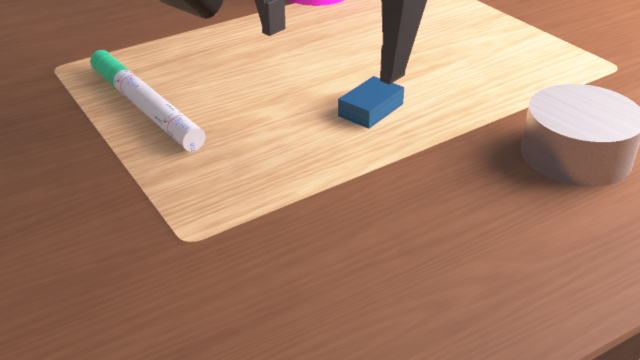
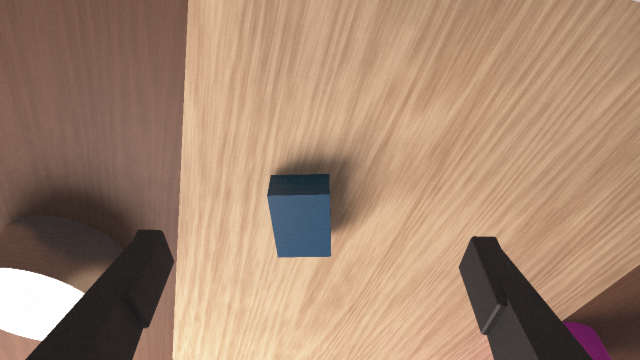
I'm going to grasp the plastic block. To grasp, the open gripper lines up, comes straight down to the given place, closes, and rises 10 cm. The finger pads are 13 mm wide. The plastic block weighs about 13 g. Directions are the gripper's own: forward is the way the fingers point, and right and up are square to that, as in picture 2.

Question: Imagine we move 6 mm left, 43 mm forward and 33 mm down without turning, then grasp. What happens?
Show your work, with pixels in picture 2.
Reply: Open fingertips: [205, 220] and [403, 224]
Their height above the table: 11 mm
Way in: clear.
The fingers overlap it by 3 mm from their tips.
Width at the pads: 26 mm
Once gripped, the pads press on it head-on.
Weight: about 13 g
Center of mass: [302, 217], 1 mm horizontally from the middle of where it's gripped
The pads can hold that.
Answer: It's held firmly, and lifts cleanly.

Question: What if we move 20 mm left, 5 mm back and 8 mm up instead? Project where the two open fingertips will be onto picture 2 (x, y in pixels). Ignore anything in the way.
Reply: [85, 239] and [405, 245]

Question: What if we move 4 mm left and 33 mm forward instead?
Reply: [186, 177] and [426, 182]

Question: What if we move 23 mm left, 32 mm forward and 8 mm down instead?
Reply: [142, 194] and [374, 198]
